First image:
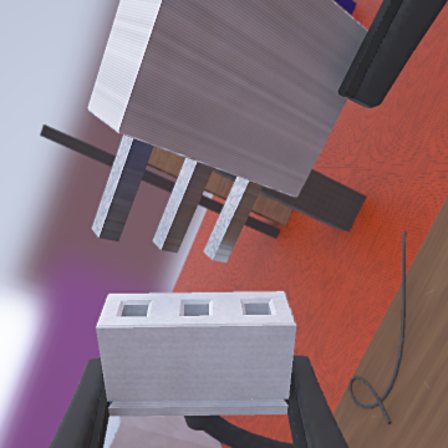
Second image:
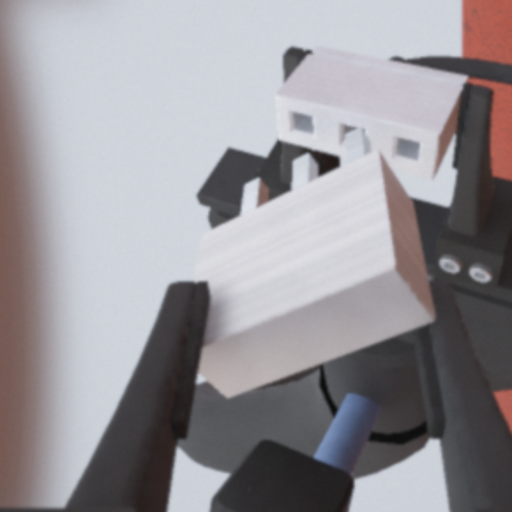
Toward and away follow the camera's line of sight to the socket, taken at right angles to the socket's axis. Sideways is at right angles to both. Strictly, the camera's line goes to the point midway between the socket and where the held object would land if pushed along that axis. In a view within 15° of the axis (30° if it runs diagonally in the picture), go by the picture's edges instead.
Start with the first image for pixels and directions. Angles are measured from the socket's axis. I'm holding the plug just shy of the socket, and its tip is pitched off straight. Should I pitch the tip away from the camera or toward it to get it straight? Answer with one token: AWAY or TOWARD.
AWAY
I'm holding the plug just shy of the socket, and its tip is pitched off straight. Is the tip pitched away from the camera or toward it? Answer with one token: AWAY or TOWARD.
TOWARD
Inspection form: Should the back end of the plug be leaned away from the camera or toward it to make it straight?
The back end should be leaned 4° toward the camera.
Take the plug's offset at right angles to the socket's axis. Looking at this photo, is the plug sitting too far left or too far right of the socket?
It's sitting too far left.
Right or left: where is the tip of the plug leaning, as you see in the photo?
left
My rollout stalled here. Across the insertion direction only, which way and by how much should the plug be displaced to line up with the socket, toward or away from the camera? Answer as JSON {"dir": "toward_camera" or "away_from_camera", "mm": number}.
{"dir": "toward_camera", "mm": 1.1}
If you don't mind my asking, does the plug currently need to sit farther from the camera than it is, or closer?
closer
